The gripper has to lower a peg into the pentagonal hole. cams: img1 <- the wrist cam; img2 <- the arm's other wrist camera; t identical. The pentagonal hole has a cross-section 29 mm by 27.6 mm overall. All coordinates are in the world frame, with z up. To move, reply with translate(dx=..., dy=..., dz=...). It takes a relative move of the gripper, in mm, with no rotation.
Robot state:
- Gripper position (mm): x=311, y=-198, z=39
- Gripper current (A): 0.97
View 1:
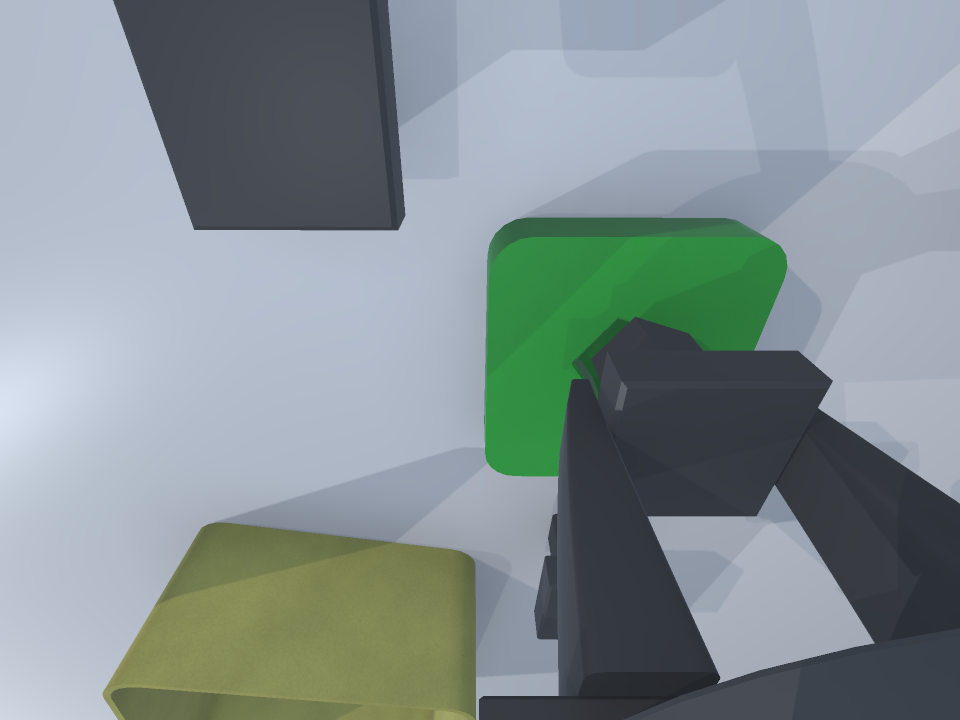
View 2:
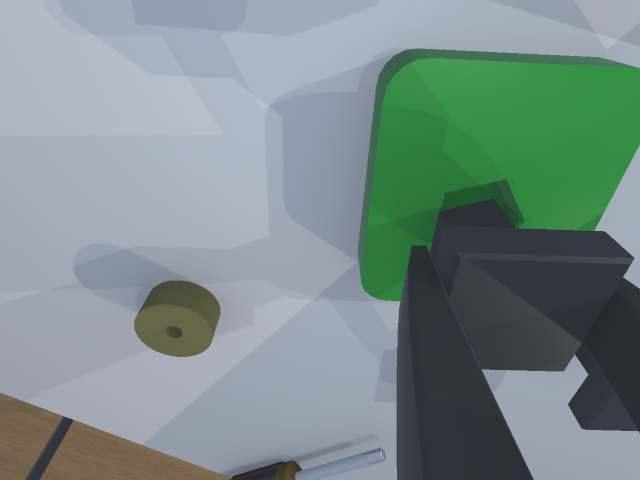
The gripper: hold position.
translate(dx=0, dy=0, dz=0)

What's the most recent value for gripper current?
0.97 A
